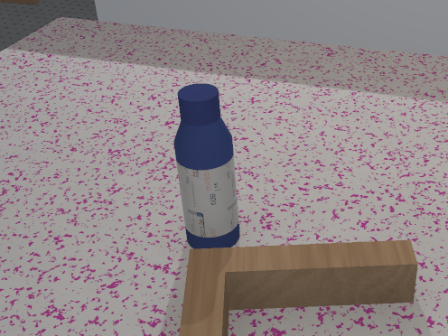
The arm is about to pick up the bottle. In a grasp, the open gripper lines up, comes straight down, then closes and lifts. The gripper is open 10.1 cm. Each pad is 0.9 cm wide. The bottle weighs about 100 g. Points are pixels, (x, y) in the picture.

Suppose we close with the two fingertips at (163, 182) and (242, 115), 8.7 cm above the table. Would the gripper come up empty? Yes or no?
No
